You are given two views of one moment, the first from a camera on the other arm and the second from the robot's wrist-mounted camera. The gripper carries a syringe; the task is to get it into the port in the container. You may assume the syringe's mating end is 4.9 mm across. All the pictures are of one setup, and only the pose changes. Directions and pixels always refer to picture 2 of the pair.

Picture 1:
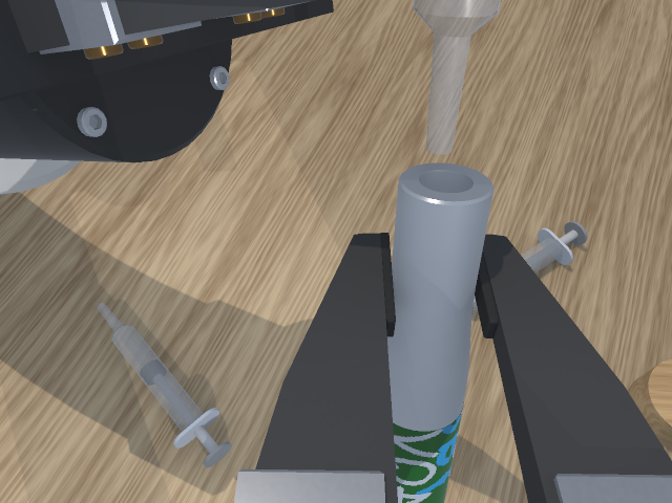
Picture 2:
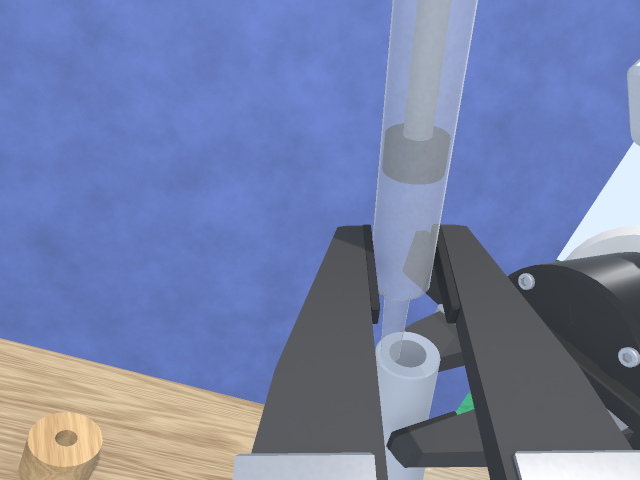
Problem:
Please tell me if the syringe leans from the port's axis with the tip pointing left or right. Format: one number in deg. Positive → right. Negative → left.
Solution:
0
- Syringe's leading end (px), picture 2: [389, 354]
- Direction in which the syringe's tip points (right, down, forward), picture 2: [-0.01, 0.83, 0.56]

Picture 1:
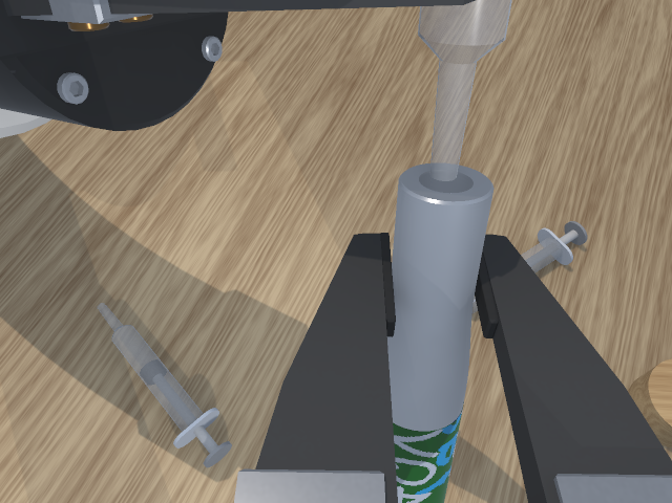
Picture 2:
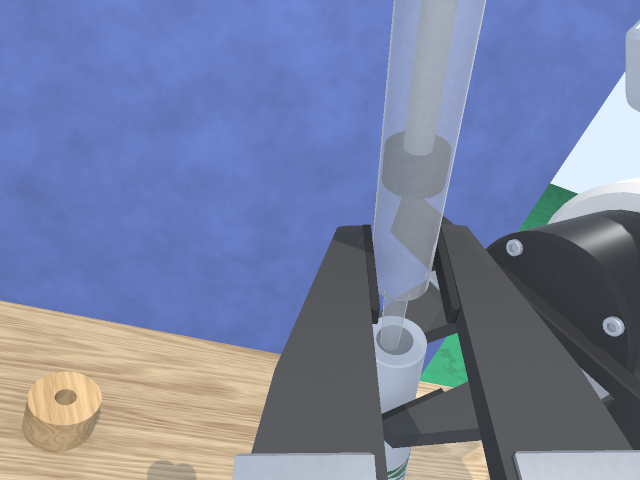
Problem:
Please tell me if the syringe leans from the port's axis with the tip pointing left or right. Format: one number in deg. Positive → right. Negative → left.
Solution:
0
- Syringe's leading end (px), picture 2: [389, 342]
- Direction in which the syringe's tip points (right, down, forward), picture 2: [0.00, 0.74, 0.67]

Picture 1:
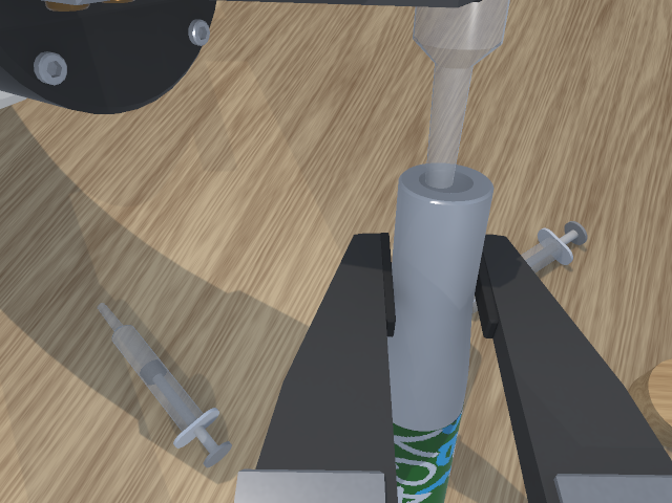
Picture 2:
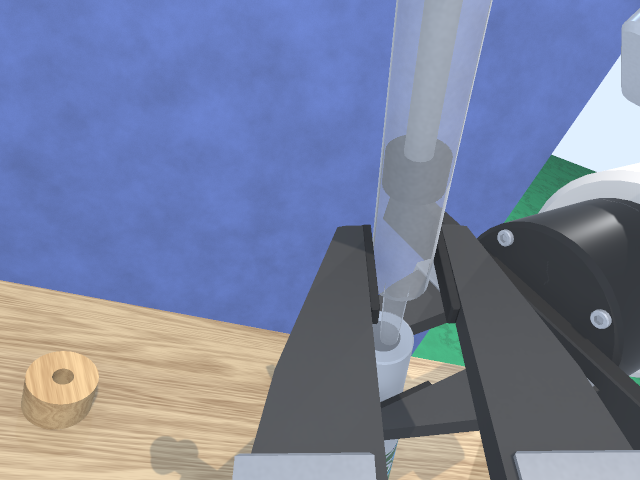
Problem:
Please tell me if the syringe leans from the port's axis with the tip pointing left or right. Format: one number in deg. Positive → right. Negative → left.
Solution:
0
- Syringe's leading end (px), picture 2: [388, 337]
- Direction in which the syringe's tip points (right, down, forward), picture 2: [0.00, 0.70, 0.71]

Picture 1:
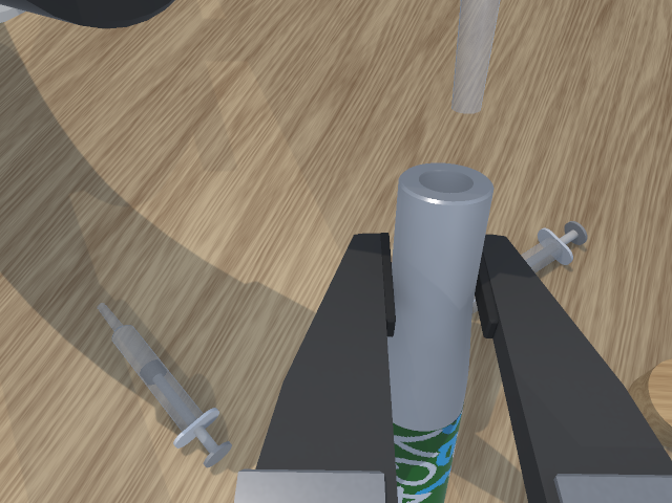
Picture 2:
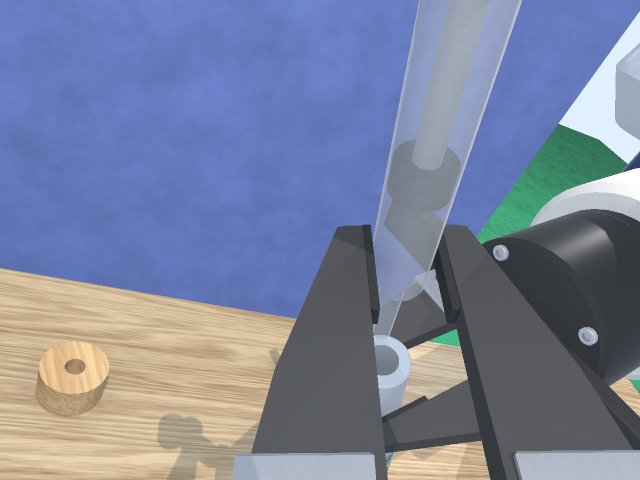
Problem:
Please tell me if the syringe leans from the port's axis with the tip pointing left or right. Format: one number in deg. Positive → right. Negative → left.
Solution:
-3
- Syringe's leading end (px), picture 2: [381, 331]
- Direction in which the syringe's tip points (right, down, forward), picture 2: [-0.05, 0.66, 0.75]
